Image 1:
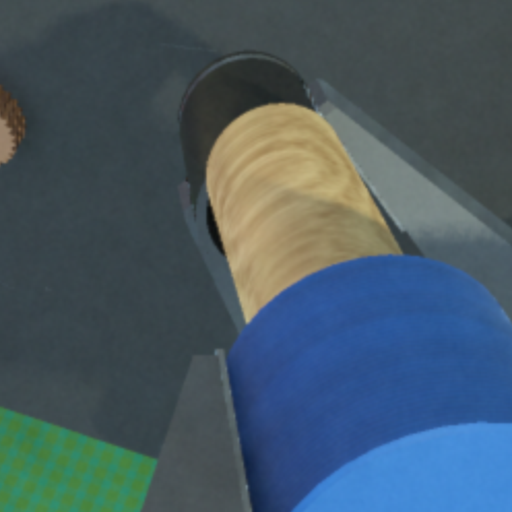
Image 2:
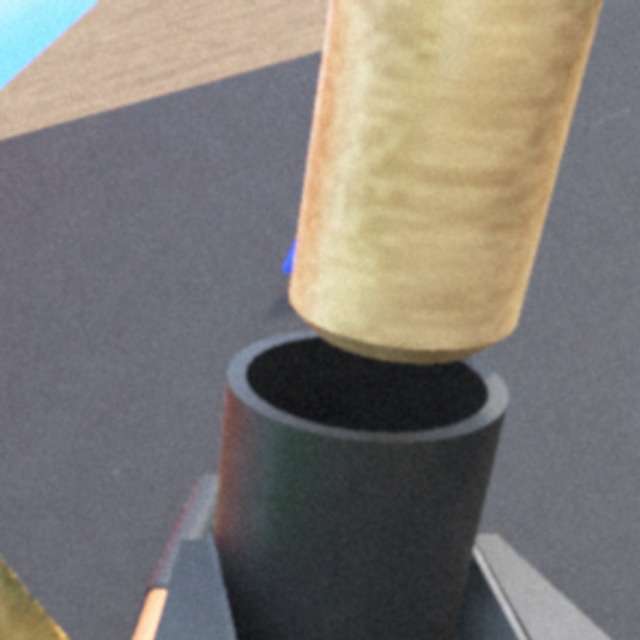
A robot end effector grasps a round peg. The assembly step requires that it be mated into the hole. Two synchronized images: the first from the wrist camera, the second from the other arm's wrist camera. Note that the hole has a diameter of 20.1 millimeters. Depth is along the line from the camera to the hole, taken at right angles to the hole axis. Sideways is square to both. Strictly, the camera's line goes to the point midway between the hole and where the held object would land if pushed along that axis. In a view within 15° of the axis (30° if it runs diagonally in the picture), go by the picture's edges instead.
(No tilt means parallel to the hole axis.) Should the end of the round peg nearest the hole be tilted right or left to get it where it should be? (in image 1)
right

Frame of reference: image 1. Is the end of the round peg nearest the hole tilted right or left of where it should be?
left

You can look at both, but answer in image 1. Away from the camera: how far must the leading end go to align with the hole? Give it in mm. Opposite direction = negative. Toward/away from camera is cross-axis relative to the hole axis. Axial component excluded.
7.7

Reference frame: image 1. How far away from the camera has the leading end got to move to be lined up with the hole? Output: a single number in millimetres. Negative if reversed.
7.7
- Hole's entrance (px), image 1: (273, 211)
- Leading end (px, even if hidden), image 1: (272, 166)
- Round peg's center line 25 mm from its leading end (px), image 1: (306, 248)
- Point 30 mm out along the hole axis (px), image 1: (306, 317)
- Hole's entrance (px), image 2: (365, 380)
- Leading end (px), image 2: (397, 327)
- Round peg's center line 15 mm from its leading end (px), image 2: (433, 145)
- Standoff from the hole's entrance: 2.0 mm
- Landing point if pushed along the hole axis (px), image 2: (393, 348)
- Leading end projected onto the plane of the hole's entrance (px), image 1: (270, 160)
